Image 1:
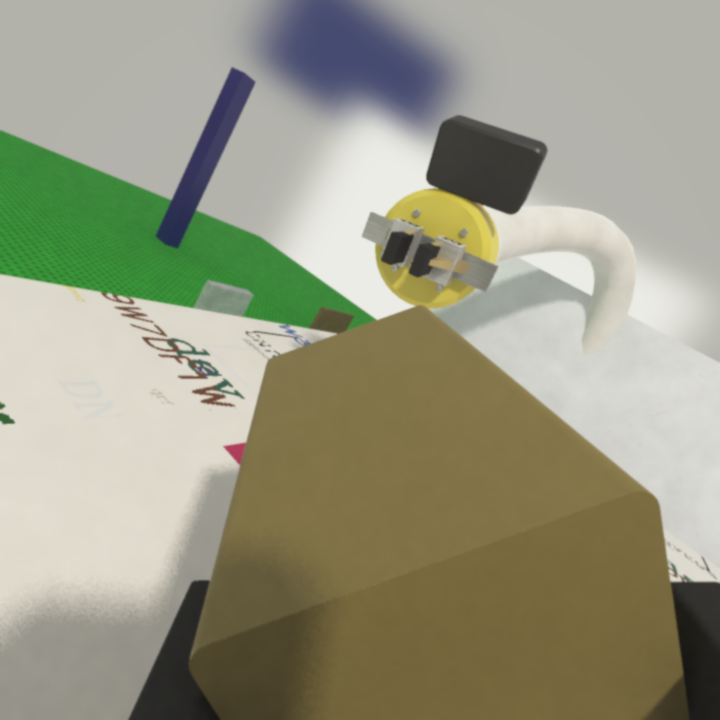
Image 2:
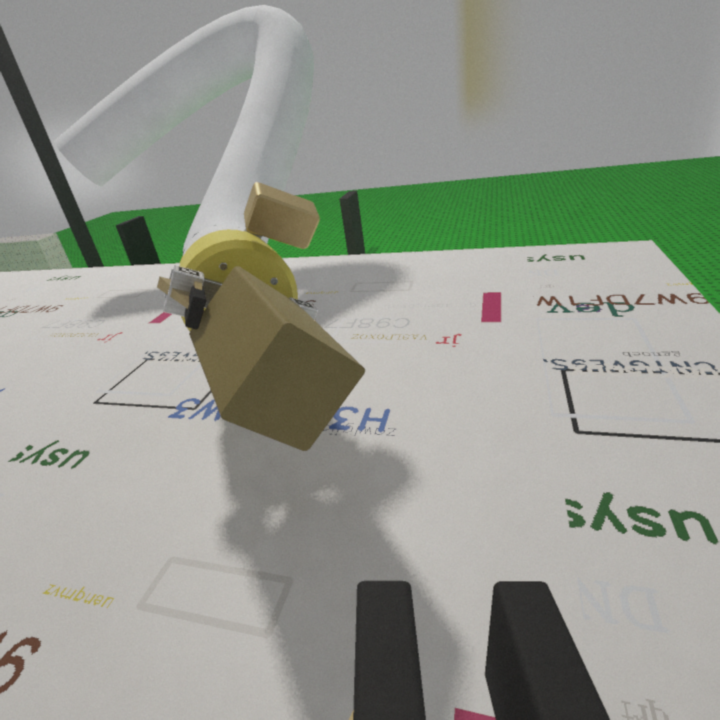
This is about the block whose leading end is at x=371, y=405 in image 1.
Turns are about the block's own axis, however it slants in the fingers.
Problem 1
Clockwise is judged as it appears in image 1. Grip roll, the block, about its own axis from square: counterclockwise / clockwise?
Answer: Counterclockwise

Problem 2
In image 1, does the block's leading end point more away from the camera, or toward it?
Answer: Away

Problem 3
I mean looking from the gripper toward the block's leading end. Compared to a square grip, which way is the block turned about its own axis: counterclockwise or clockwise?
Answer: Counterclockwise
